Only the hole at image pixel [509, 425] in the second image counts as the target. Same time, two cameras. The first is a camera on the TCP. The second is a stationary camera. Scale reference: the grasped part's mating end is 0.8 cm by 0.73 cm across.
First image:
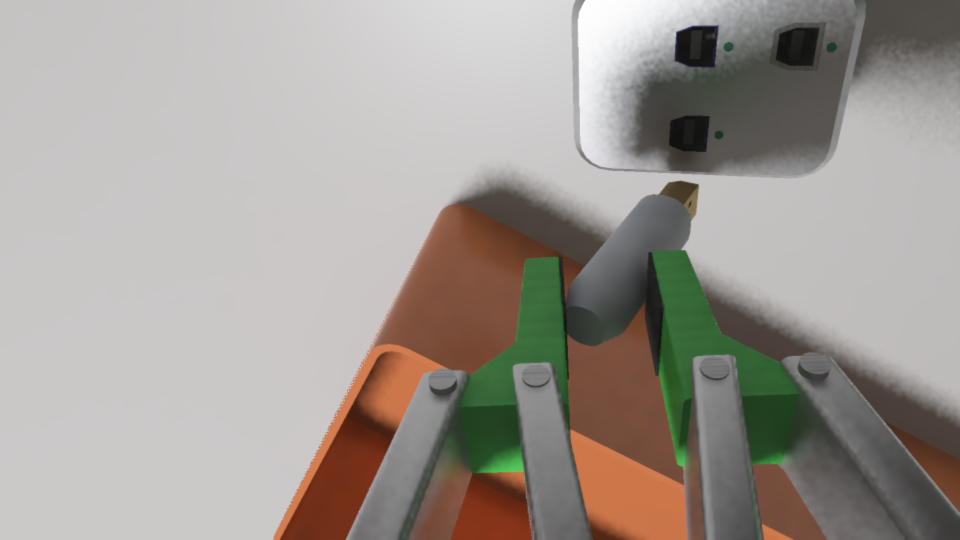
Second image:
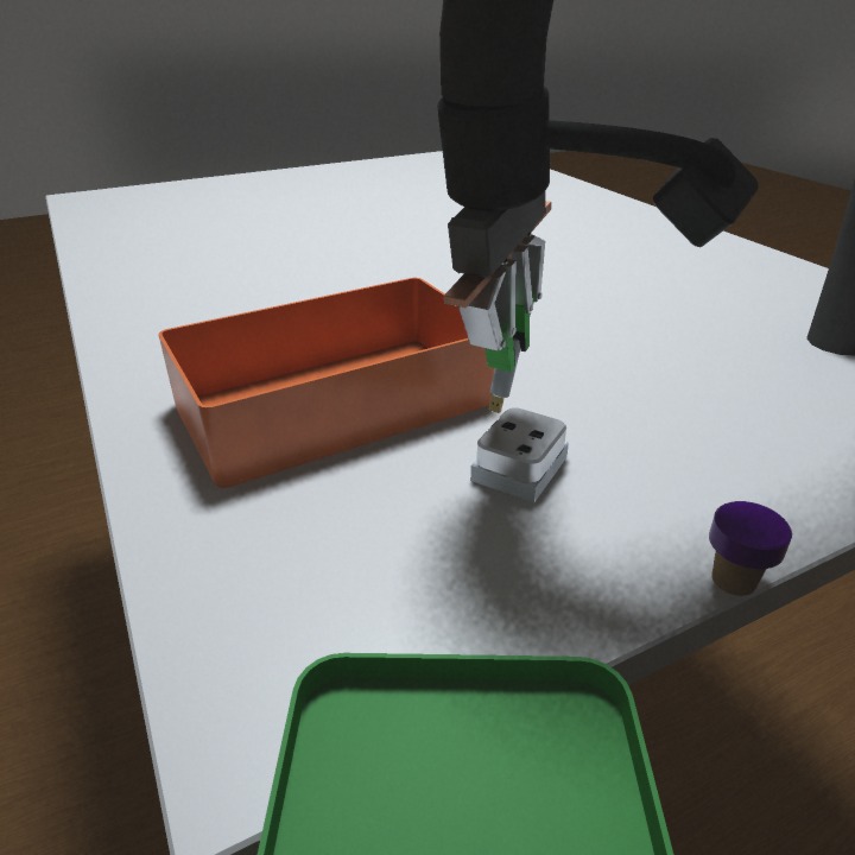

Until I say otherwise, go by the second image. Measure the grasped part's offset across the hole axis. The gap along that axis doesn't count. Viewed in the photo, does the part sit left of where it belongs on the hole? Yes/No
Yes

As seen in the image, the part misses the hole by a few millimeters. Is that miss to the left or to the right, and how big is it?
To the left, 10.4 mm

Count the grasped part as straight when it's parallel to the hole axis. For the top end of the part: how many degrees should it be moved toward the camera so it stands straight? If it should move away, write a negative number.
+16°

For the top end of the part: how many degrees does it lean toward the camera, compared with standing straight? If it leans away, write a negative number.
-16°

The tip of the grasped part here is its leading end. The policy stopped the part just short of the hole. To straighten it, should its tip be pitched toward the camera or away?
Its tip should be pitched away from the camera.

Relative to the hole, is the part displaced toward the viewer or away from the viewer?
Away from the viewer

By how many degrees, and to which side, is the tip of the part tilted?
9° to the left

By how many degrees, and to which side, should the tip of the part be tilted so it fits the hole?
9° to the right
